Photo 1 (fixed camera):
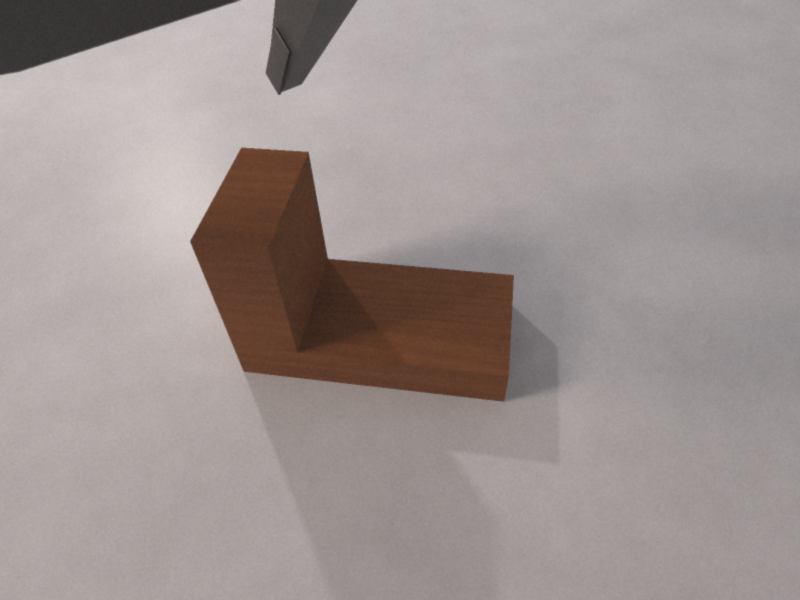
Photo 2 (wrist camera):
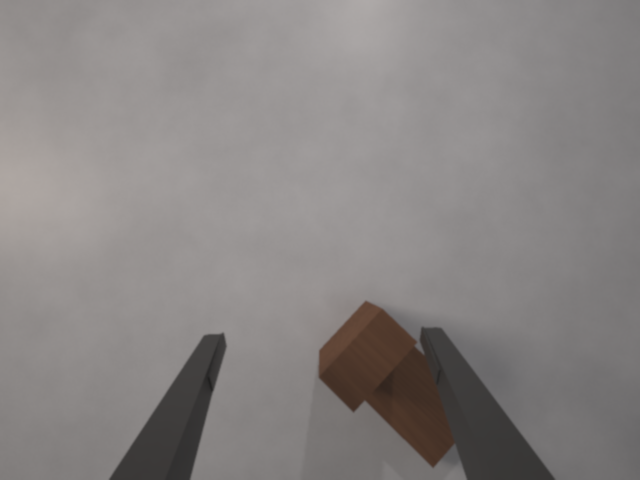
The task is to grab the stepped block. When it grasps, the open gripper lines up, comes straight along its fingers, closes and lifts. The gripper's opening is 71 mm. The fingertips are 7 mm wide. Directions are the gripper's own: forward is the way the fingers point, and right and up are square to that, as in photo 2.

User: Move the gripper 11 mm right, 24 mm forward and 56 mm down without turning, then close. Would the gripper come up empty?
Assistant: Yes

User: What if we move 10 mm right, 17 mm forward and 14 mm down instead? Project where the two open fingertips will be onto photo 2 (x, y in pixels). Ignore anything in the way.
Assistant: [262, 333] and [429, 328]

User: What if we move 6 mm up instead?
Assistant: [222, 325] and [422, 319]
